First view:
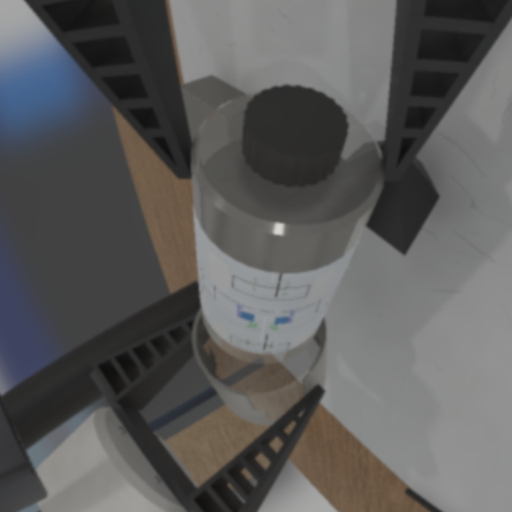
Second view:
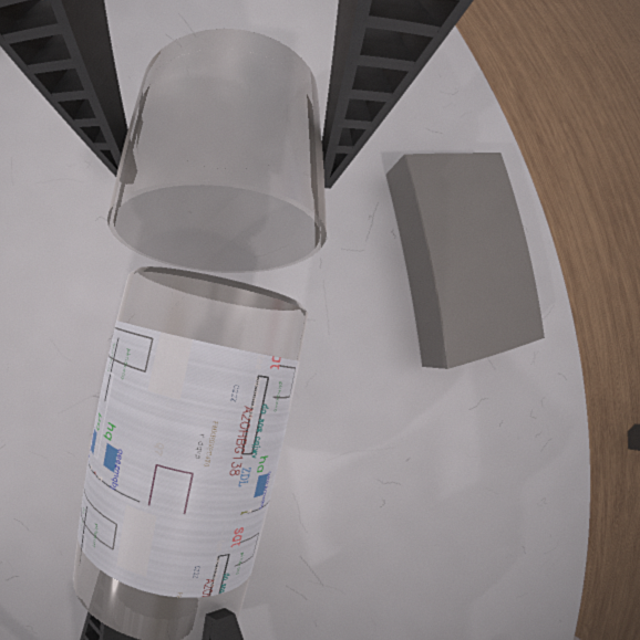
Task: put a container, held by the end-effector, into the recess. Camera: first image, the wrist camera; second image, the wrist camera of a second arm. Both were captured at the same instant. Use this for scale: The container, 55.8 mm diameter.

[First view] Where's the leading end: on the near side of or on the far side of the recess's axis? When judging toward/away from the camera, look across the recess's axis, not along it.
far side

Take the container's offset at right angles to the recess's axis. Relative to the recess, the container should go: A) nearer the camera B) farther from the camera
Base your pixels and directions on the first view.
A

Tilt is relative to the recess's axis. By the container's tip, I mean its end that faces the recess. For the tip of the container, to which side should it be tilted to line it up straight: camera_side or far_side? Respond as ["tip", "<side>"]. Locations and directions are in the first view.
["tip", "camera_side"]

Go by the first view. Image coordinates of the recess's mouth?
(258,331)

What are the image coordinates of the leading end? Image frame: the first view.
(261,308)

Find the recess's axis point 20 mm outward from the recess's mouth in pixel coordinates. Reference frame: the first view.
(252,313)

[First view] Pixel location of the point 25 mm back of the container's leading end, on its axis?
(265,284)

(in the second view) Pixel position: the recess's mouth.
(216,238)

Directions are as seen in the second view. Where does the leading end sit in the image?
(219,291)

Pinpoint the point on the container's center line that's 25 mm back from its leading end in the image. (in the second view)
(201,371)

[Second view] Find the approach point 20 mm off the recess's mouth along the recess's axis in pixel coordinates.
(211,301)

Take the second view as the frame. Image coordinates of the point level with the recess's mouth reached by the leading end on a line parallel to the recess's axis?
(222,245)

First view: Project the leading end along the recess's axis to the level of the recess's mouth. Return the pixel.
(265,322)

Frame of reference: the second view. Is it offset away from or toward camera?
Away

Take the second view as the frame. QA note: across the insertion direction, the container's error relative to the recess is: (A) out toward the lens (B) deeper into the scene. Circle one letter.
B

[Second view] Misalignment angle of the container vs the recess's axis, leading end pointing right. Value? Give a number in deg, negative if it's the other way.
8
